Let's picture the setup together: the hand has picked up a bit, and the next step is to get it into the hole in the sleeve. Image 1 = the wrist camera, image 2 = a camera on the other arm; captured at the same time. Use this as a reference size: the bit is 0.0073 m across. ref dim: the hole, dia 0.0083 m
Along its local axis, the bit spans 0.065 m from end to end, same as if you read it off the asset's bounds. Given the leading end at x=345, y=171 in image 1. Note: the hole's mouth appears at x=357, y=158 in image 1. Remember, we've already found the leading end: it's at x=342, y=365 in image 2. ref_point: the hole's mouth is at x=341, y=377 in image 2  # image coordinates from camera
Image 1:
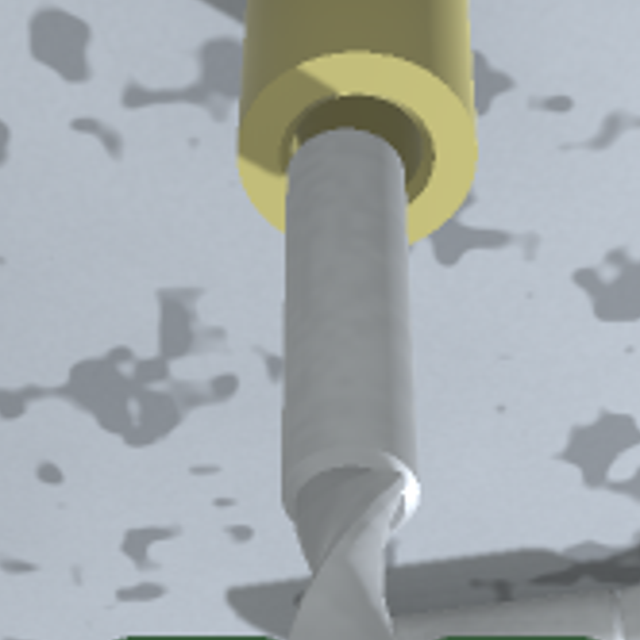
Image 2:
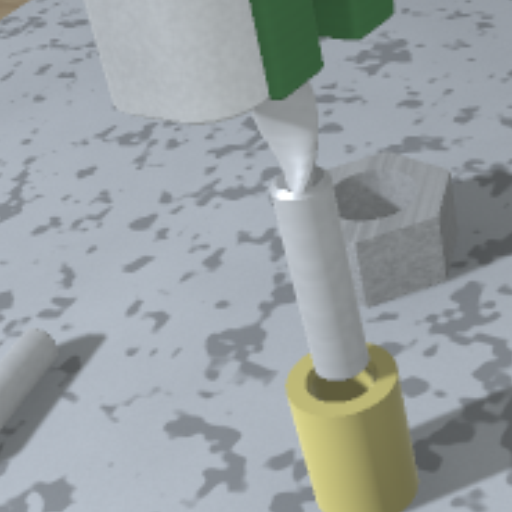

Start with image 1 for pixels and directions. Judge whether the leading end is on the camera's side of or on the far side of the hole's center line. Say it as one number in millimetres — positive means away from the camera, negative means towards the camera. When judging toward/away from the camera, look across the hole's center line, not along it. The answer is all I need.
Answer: 0
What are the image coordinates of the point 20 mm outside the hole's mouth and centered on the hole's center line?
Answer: x=357, y=371
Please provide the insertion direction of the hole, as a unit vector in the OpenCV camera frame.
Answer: [0.00, -0.78, 0.63]
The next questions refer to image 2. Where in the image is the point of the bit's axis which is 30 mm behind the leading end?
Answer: x=298, y=171
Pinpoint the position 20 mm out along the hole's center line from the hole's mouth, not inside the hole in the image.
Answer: x=313, y=253
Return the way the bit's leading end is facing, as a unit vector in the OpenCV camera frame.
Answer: [0.09, 0.70, 0.71]
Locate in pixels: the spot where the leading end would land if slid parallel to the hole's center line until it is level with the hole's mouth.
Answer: x=344, y=374
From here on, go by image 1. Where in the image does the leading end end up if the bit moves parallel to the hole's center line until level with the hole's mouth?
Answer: x=345, y=157
